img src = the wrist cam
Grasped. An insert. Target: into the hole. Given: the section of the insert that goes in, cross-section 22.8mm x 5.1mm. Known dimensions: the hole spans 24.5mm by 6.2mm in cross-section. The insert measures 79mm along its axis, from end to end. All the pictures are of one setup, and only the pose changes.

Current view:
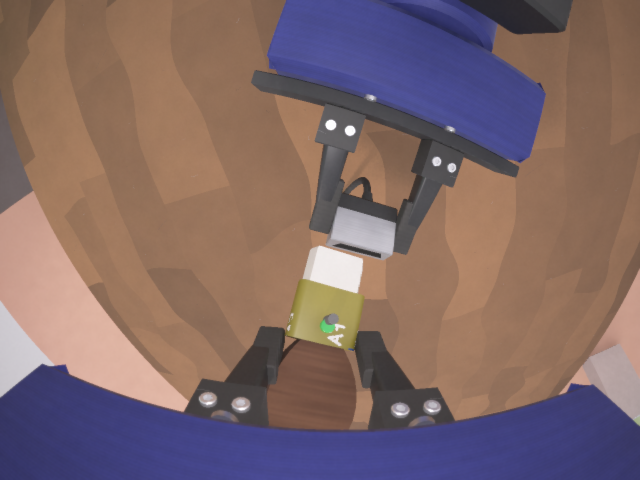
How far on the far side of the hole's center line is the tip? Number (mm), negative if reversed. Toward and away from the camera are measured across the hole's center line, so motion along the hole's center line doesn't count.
-16
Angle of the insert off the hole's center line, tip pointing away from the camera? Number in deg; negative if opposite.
4.2
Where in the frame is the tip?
(339, 254)
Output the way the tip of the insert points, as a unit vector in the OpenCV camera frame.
[0.22, -0.90, 0.38]
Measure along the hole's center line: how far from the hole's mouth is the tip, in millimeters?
8 mm

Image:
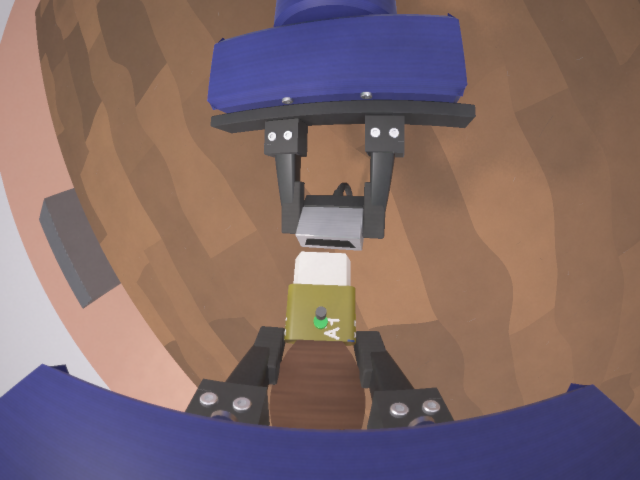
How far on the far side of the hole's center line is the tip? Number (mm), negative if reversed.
-8
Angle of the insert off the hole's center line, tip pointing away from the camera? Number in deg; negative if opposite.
1.8
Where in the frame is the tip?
(323, 255)
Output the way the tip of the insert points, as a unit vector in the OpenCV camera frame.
[0.03, -0.87, 0.49]
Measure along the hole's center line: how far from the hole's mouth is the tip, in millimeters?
11 mm

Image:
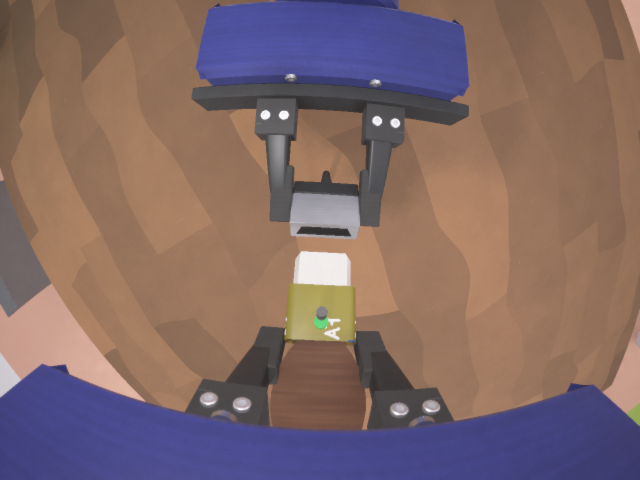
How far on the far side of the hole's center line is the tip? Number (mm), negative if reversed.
0
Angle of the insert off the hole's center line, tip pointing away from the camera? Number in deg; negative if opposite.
0.0
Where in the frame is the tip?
(323, 255)
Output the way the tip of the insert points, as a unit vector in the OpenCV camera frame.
[0.03, -0.87, 0.49]
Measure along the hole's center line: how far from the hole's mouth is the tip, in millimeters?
12 mm

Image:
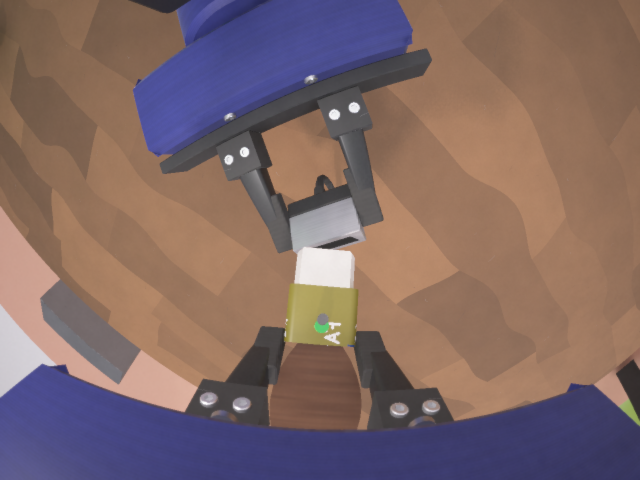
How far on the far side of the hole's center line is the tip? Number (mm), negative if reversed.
-6
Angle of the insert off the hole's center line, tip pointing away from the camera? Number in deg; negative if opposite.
-4.5
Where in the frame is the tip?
(326, 251)
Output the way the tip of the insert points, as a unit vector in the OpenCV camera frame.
[0.08, -0.94, 0.34]
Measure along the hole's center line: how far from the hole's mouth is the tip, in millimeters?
5 mm

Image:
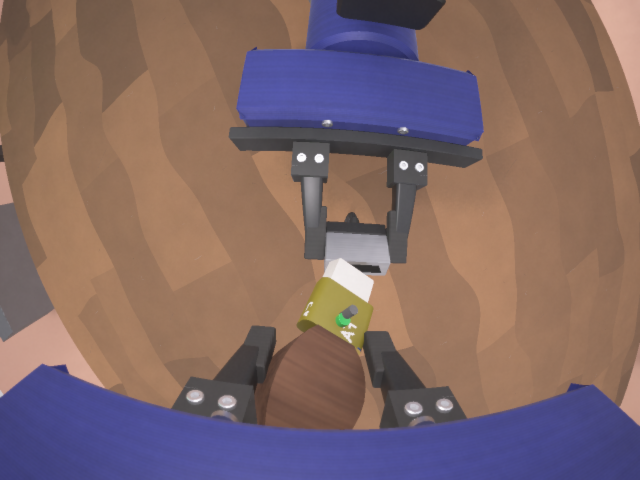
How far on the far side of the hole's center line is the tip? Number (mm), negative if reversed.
-3
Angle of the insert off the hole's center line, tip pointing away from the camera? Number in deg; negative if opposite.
12.4
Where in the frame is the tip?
(354, 272)
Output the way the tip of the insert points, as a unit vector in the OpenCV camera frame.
[0.32, -0.62, 0.72]
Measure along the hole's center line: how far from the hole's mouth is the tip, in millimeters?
4 mm

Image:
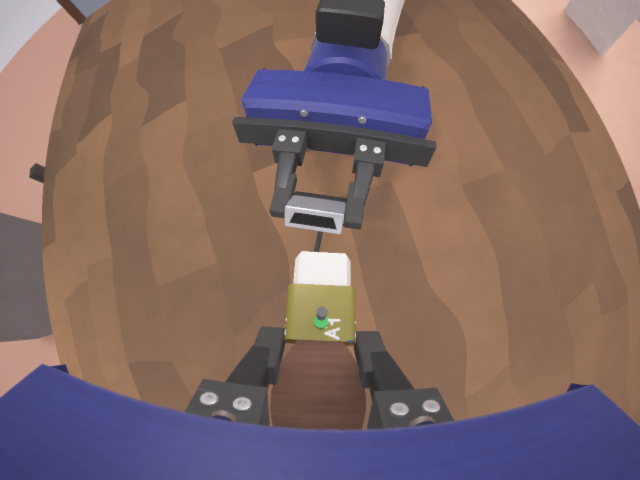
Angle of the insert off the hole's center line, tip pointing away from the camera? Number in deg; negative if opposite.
-28.5
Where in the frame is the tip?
(323, 255)
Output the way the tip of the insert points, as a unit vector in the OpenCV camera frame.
[0.03, -0.87, 0.49]
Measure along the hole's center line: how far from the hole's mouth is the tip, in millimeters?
28 mm

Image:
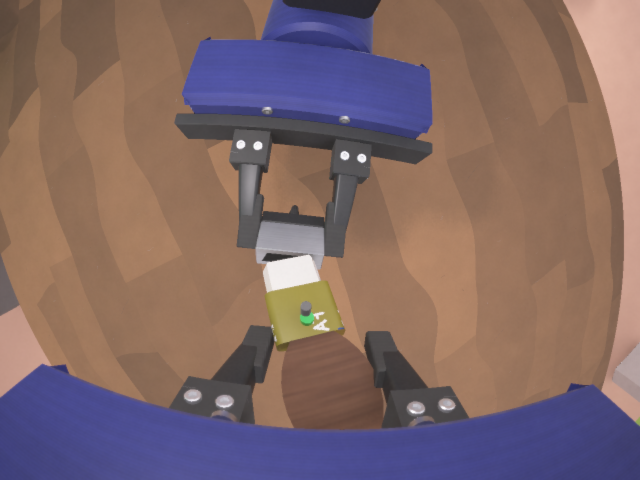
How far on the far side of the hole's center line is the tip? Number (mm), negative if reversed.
-3
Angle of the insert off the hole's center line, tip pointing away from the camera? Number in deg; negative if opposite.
-0.7
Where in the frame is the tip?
(288, 261)
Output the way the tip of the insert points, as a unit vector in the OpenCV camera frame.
[-0.29, -0.76, 0.58]
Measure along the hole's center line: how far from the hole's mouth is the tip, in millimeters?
3 mm

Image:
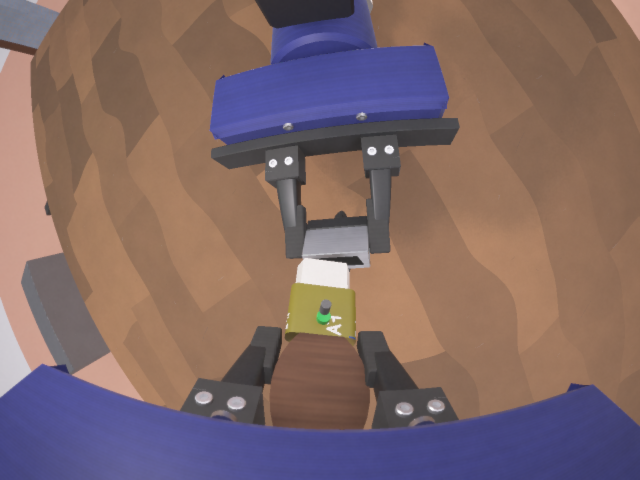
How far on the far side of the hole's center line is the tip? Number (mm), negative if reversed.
-2
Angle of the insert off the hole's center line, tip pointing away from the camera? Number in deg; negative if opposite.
0.0
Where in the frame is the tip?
(324, 264)
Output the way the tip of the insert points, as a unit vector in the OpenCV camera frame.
[0.05, -0.73, 0.68]
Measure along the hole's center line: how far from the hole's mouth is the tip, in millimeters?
3 mm
